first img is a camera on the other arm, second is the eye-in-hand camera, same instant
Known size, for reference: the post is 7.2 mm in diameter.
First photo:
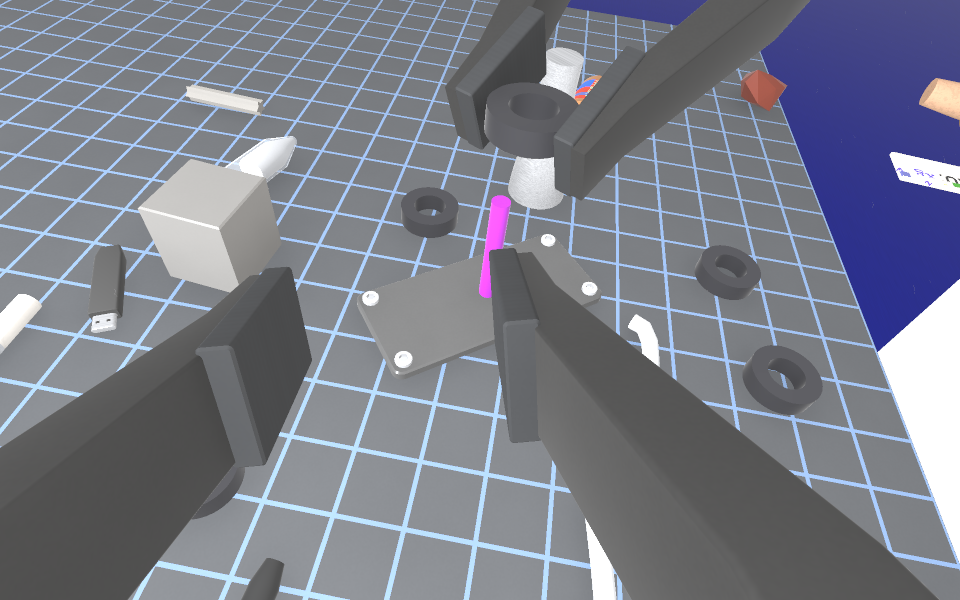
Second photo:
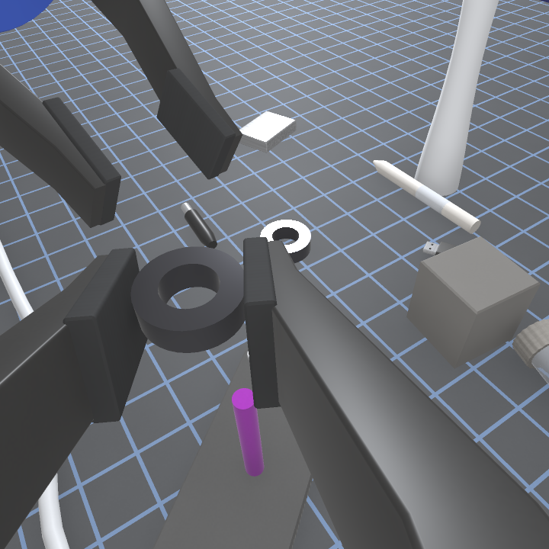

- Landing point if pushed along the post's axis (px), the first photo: [512, 221]
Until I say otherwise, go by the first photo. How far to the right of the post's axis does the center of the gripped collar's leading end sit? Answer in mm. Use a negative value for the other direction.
5.4
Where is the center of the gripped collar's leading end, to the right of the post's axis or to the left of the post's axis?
Right
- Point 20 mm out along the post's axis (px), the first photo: [508, 155]
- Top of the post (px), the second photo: [243, 398]
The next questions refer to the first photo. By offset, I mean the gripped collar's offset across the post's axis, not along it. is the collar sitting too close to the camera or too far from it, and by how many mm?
too close to the camera, 9.9 mm
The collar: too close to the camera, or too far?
Too close
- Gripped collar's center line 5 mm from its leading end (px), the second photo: [191, 295]
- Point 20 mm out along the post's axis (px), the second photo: [237, 360]
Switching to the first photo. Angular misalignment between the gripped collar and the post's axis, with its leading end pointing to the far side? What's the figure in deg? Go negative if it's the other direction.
-1
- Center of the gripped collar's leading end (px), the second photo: [193, 308]
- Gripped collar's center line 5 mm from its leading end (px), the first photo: [532, 117]
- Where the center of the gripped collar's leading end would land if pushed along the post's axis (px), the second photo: [212, 383]
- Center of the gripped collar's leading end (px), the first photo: [529, 132]
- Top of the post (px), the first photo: [501, 201]
